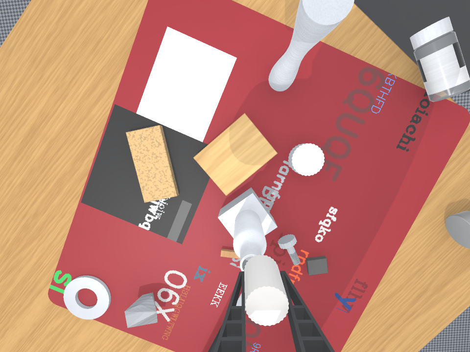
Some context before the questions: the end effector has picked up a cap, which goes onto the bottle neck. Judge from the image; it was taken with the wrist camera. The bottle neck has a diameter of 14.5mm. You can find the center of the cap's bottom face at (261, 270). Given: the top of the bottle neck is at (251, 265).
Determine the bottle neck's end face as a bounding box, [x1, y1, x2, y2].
[239, 254, 263, 276]

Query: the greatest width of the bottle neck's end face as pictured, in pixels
24

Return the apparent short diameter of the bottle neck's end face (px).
22

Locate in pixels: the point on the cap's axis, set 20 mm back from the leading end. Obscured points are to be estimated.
(264, 292)

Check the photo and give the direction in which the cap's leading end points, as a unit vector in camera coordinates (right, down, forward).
[0.02, -0.15, 0.99]

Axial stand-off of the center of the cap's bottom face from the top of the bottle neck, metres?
0.0049 m

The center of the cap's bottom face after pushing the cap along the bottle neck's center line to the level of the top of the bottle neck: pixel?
(260, 266)

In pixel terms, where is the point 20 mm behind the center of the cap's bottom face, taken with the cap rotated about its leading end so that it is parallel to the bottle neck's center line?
(264, 291)

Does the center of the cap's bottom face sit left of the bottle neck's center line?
no

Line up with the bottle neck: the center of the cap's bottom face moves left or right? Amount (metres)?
0.0052 m left

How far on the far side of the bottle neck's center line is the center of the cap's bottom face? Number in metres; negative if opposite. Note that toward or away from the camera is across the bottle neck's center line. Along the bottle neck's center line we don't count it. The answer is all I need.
0.0012

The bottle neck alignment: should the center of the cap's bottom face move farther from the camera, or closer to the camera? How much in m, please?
0.0012 m closer
